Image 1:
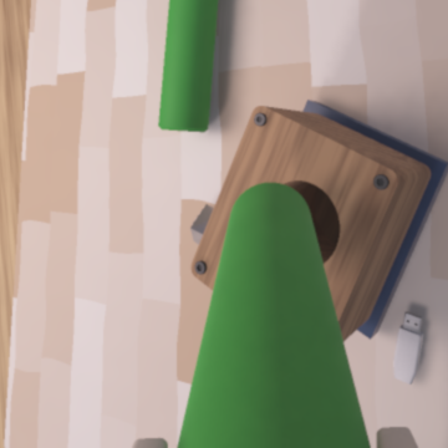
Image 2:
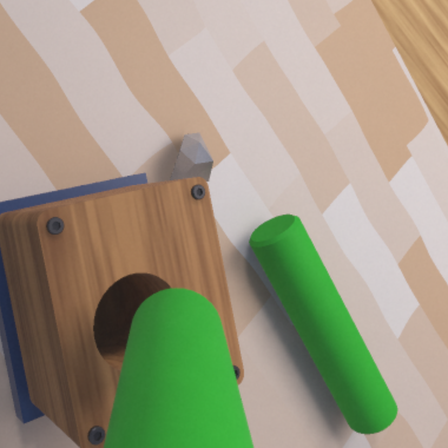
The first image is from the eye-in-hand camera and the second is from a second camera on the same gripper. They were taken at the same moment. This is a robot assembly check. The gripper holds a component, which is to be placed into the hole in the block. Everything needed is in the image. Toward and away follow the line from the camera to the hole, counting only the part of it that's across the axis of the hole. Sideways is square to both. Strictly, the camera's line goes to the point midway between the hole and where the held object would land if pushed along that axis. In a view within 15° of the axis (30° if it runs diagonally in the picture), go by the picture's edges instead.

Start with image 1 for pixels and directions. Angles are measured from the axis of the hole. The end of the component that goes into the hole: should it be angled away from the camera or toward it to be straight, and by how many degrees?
Toward the camera, 25.3°
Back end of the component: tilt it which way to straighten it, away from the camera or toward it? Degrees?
Away from the camera, 25.3°
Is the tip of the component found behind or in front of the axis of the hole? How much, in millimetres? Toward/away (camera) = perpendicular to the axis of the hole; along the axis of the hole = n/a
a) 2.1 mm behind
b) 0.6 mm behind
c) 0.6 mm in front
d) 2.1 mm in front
a
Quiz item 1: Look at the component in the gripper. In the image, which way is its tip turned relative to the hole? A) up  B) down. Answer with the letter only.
A
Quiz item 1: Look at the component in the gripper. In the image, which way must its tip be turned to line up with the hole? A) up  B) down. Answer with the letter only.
B
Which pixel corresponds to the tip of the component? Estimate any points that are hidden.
(270, 220)
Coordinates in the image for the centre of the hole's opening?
(299, 224)
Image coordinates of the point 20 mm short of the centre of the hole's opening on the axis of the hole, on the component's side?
(274, 232)
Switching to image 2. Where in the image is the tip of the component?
(176, 331)
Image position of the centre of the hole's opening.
(139, 322)
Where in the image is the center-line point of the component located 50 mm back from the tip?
(177, 405)
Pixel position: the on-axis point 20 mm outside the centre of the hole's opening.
(168, 332)
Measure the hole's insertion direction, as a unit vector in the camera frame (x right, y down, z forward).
[-0.51, 0.09, 0.86]
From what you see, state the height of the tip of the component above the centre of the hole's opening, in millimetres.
17.4 mm
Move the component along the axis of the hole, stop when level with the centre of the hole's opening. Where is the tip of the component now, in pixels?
(151, 323)
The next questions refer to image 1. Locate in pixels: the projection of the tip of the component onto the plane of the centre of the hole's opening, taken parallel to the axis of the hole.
(292, 214)
